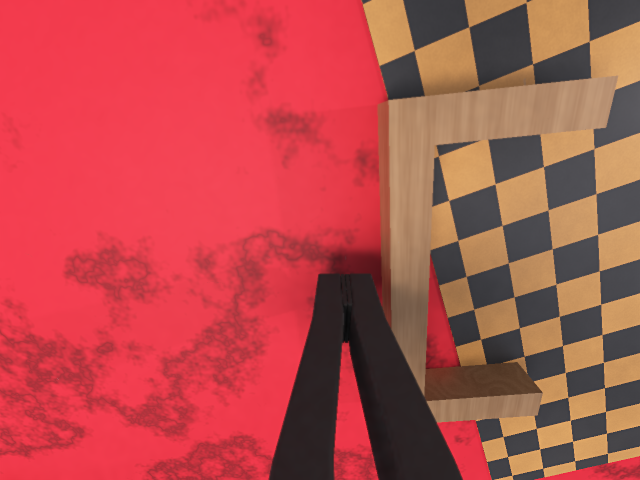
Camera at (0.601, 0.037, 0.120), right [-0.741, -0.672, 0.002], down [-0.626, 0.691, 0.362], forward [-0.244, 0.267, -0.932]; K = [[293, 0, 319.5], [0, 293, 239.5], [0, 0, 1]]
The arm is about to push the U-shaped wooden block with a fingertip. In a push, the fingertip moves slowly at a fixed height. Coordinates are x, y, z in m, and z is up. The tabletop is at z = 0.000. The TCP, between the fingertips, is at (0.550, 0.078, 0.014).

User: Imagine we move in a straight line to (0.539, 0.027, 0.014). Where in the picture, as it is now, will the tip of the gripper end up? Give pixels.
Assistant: (457, 224)

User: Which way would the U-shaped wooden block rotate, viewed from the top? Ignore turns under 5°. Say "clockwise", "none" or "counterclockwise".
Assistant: clockwise

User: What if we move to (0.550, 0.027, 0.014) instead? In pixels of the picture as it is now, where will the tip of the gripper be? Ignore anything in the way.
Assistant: (437, 206)

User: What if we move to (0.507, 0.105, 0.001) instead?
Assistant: (364, 361)

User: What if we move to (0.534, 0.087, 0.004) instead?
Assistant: (353, 312)
